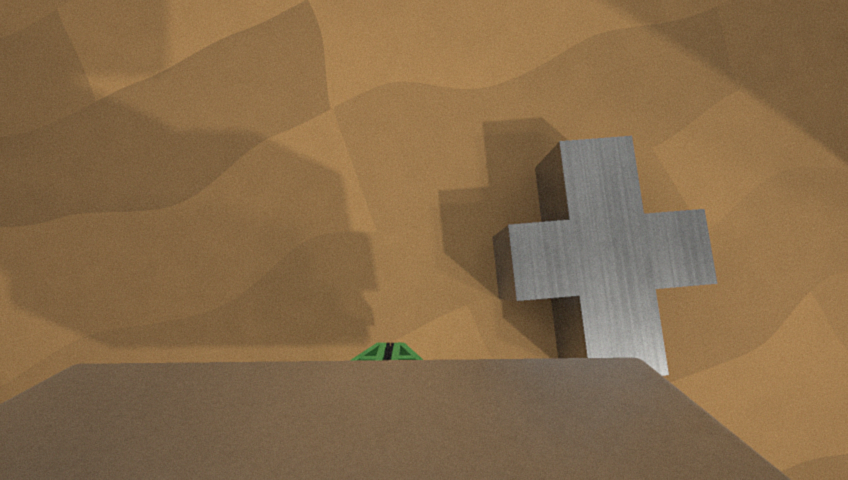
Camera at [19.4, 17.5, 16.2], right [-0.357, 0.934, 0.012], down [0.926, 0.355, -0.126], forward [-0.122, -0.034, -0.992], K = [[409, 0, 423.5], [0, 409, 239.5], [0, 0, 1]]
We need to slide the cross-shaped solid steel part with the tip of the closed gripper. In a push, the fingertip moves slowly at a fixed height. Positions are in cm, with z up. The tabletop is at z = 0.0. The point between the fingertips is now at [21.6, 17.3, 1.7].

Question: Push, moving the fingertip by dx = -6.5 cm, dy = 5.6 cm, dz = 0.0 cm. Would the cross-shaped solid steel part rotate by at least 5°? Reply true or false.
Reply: true

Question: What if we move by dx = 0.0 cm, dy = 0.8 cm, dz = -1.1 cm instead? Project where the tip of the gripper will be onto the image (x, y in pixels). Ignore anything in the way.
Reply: [412, 352]

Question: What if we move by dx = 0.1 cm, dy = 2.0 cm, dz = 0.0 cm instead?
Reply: [444, 374]
